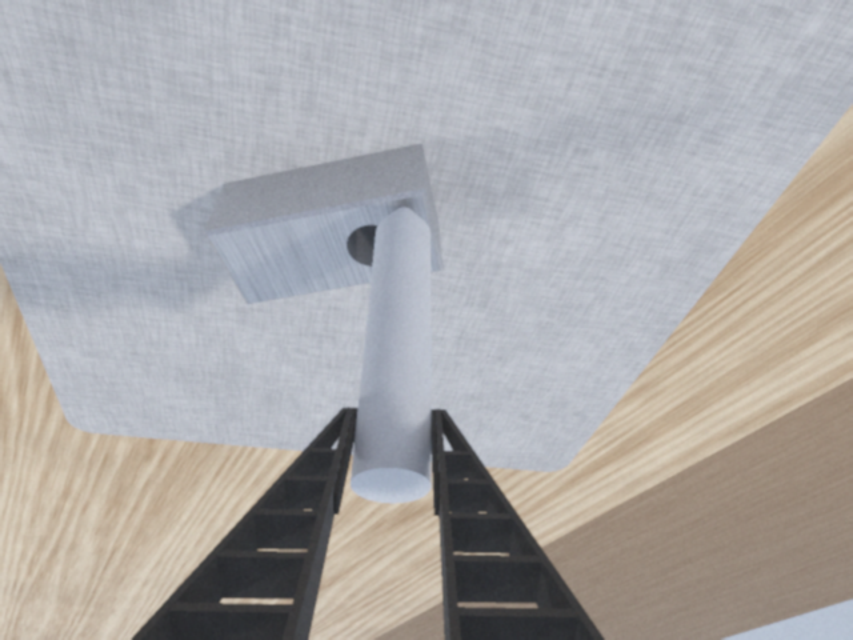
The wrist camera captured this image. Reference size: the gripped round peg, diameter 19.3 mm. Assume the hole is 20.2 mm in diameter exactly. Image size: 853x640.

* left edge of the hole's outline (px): (346, 245)
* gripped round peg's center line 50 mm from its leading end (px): (399, 315)
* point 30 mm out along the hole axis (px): (369, 297)
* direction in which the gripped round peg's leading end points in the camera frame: [0.01, -0.75, 0.66]
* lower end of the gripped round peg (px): (404, 215)
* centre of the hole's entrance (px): (372, 246)
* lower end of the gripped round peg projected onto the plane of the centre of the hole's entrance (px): (404, 210)
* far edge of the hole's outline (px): (372, 266)
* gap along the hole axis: 3 mm
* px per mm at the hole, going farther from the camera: 2.1
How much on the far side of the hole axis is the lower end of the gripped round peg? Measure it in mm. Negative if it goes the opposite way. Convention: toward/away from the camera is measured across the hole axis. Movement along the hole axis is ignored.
-17
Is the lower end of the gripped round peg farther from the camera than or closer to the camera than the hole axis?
closer
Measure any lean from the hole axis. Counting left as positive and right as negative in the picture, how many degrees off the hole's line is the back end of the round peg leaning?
2°
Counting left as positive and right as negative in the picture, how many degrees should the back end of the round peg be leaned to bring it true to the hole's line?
-2°
